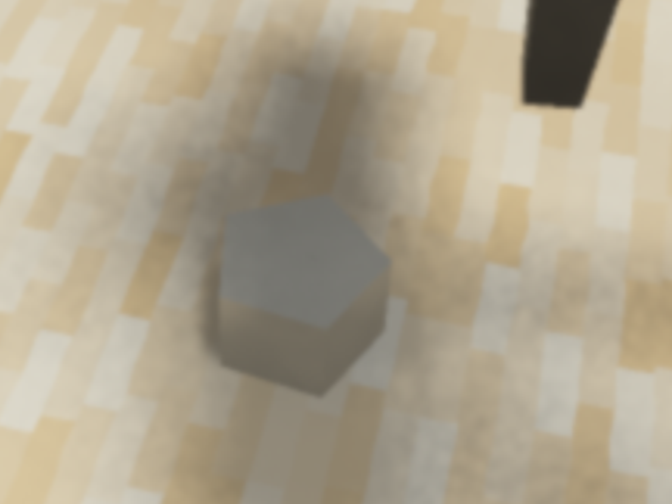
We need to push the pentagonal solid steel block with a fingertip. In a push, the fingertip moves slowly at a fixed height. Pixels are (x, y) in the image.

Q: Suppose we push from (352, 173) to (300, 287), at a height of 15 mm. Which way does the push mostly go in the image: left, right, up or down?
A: down

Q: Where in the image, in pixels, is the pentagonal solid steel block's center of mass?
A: (296, 293)

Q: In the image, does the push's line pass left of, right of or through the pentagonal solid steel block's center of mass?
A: Through it

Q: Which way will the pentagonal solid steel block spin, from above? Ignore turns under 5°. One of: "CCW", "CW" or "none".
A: none
